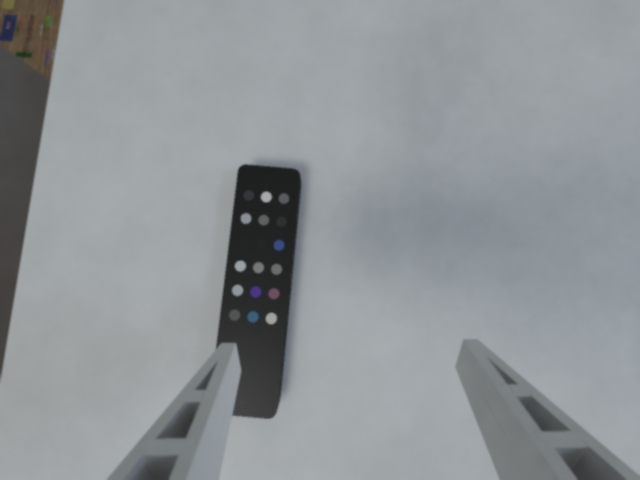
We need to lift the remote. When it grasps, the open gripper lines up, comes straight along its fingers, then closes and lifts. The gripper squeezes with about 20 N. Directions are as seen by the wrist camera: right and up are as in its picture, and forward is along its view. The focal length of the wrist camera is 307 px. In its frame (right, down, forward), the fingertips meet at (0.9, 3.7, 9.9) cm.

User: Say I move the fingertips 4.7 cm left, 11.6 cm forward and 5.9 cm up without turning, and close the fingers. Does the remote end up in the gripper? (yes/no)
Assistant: yes

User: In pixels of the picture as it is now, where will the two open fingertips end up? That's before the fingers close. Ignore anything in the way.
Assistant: (215, 209) and (316, 208)

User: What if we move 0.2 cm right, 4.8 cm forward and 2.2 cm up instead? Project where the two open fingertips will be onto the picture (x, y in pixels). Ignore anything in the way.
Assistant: (268, 273) and (417, 271)

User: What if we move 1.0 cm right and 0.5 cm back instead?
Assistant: (265, 363) and (497, 359)
